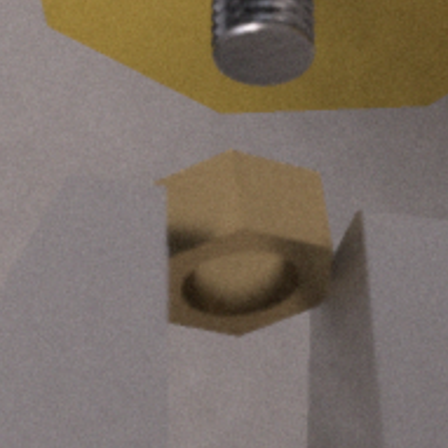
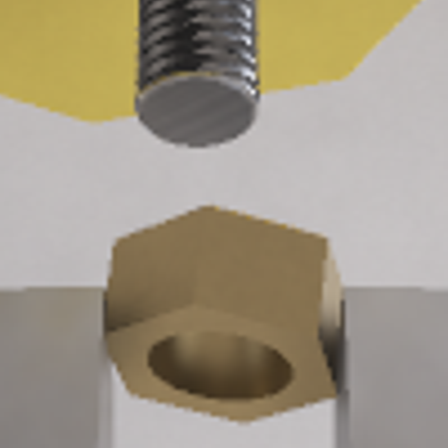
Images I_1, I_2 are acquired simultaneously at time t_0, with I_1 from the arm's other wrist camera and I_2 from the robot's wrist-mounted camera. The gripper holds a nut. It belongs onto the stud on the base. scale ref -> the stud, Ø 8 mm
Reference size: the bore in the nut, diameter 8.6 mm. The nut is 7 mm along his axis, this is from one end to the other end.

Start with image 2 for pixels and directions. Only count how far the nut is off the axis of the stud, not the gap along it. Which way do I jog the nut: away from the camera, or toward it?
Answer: away
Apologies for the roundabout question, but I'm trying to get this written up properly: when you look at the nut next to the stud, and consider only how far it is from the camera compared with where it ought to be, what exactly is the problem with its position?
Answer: It's too close to the camera
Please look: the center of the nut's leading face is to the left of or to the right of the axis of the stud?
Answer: Right
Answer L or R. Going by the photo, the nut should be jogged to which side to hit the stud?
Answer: L
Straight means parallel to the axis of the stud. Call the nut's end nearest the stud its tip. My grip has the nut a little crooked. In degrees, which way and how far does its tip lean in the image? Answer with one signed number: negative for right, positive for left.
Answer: -6°
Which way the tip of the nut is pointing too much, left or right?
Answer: It points too much to the right.
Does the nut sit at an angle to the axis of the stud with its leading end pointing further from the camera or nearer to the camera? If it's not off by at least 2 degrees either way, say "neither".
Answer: Nearer
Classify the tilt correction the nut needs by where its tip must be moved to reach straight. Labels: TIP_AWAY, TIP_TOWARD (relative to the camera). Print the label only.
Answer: TIP_AWAY
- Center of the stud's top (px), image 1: [263, 57]
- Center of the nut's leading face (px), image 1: [229, 205]
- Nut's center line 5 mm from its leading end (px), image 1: [237, 263]
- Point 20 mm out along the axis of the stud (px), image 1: [265, 288]
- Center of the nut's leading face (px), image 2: [233, 266]
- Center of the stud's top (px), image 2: [197, 113]
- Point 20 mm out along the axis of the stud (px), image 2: [194, 388]
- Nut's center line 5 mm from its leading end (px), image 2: [223, 340]
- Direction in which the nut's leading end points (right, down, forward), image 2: [0.11, -0.90, 0.42]
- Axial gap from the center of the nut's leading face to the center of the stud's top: 13 mm
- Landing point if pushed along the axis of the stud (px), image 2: [232, 99]
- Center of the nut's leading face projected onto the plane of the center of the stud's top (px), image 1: [229, 66]
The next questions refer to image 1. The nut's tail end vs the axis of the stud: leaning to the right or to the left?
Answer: Right
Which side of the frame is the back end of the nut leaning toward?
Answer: Right
